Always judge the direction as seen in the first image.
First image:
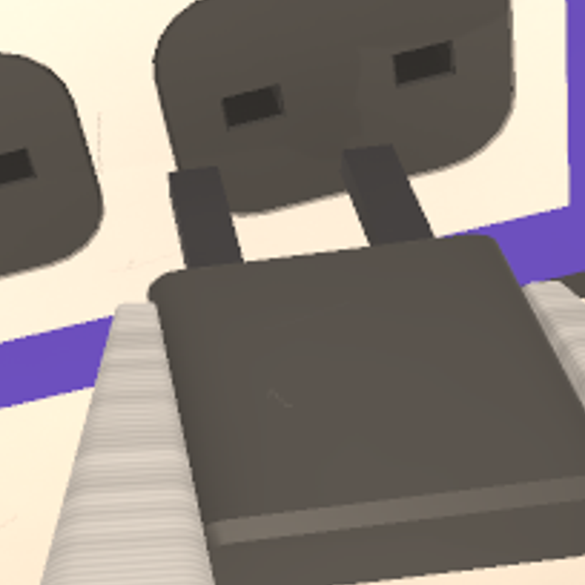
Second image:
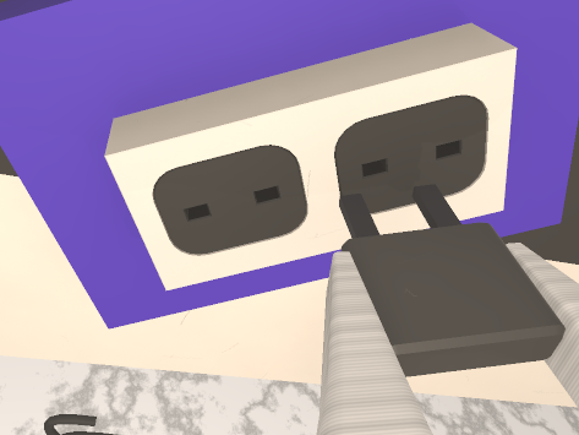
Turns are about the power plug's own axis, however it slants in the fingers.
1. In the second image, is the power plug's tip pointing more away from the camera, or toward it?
Away

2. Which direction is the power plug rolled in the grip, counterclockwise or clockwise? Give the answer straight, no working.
Counterclockwise
